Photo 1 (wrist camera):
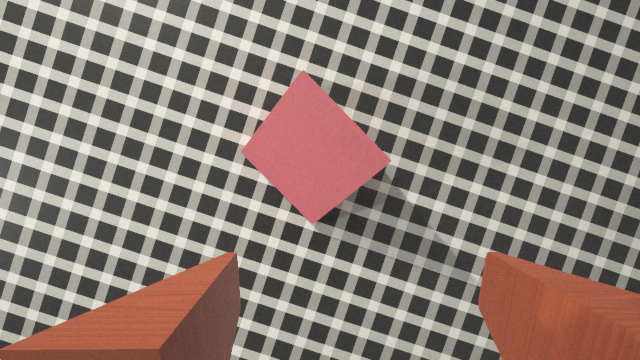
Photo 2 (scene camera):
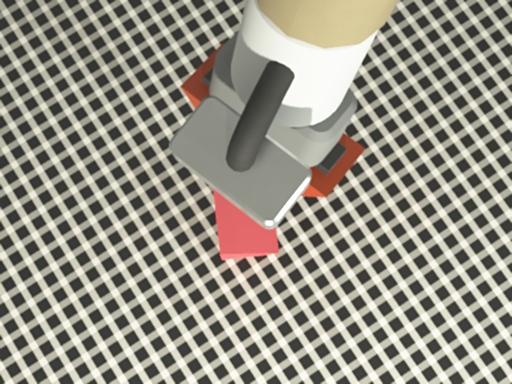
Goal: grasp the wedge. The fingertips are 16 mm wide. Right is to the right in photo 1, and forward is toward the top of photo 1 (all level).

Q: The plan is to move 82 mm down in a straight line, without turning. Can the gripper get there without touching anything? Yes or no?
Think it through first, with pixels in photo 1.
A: Path of the gripper's tip: (361, 279) to (339, 226)
Height above the table: 67 mm to -16 mm
After 66 mm, a finger hits the table at (417, 246).
Answer: No
